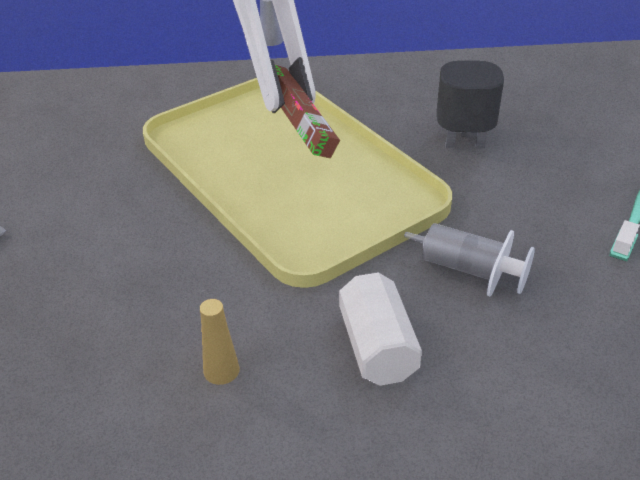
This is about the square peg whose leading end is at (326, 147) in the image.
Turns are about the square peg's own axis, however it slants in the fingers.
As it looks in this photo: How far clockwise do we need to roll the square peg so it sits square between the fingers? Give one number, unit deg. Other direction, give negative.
-19
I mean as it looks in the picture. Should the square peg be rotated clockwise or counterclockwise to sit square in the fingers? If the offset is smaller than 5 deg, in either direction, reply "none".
Counterclockwise
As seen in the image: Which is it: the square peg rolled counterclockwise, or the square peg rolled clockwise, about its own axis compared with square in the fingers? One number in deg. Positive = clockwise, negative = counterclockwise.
19
